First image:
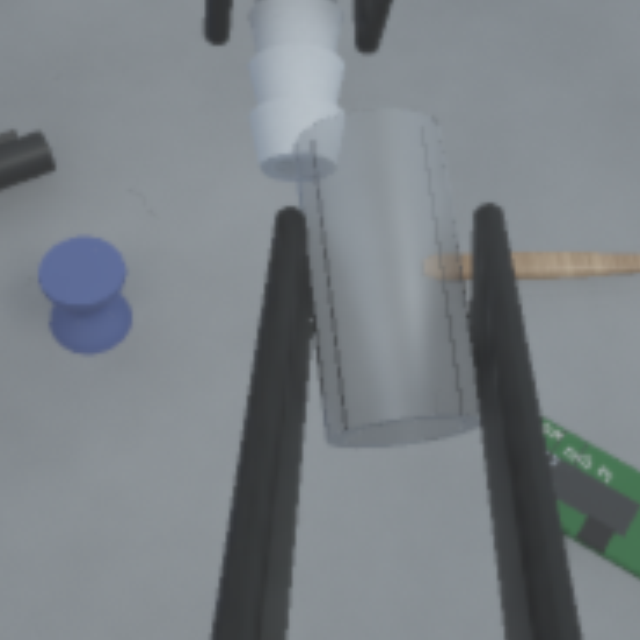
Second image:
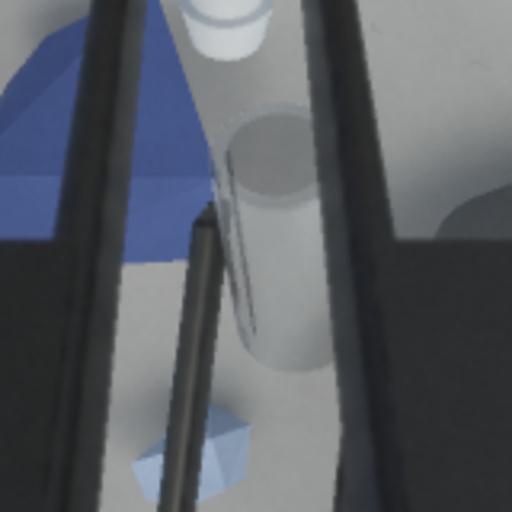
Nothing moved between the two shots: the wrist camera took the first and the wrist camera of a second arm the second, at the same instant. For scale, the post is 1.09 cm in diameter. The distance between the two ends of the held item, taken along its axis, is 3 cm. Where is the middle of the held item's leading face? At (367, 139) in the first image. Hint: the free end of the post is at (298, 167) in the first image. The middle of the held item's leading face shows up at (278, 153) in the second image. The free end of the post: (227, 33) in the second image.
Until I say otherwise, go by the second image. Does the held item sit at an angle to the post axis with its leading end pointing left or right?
Left
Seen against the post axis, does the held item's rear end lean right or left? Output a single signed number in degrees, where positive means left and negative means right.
-5.3
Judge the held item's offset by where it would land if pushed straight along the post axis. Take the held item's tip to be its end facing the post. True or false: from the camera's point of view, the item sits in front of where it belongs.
True
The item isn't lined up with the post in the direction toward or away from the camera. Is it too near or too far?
Too near
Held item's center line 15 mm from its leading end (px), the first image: (385, 282)
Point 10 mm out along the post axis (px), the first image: (299, 252)
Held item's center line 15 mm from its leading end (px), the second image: (288, 240)
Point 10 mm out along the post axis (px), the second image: (227, 93)
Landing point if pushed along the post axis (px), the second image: (278, 134)
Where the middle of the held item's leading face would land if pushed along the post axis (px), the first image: (366, 111)
